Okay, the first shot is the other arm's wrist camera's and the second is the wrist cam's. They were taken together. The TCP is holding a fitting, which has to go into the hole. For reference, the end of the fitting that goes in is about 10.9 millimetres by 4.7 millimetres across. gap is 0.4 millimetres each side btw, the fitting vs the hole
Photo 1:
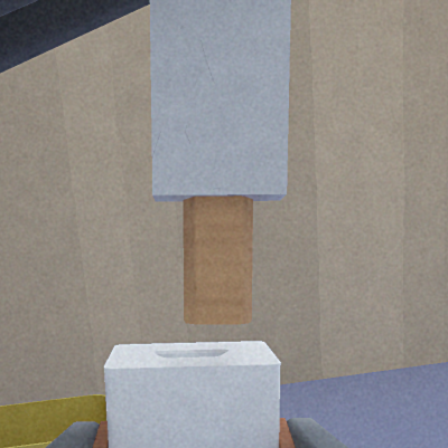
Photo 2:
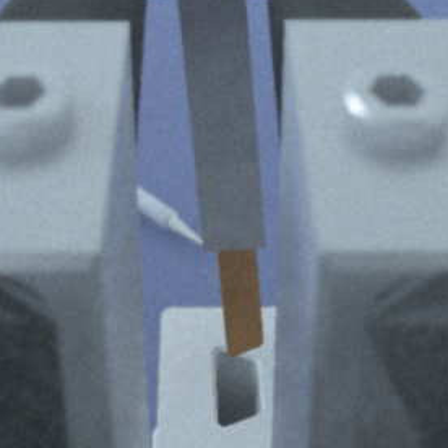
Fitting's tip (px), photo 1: (218, 323)
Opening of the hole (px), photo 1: (190, 353)
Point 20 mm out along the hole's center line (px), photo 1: (188, 225)
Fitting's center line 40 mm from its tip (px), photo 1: (219, 50)
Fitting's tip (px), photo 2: (244, 325)
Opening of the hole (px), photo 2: (237, 384)
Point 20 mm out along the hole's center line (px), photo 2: (239, 250)
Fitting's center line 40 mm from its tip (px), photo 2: (218, 43)
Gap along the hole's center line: 5 mm
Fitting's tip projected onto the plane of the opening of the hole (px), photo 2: (244, 356)
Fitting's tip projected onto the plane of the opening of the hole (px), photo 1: (218, 354)

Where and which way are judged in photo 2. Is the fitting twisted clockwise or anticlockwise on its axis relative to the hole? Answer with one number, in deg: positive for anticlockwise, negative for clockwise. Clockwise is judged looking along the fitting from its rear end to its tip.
-1

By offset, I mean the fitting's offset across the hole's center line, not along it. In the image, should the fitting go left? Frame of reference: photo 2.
Yes

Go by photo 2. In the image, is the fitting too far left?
No

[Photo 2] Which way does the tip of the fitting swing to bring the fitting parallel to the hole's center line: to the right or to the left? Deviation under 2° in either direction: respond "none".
Left

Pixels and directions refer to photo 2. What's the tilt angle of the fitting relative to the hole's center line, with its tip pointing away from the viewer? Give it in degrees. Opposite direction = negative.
-1

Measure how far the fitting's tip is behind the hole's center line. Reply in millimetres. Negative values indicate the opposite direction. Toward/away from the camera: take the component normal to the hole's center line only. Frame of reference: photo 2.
4

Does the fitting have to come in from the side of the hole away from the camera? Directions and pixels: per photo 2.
Yes

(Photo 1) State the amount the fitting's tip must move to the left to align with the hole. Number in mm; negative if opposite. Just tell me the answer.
4

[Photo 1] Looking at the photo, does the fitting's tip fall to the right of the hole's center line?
Yes
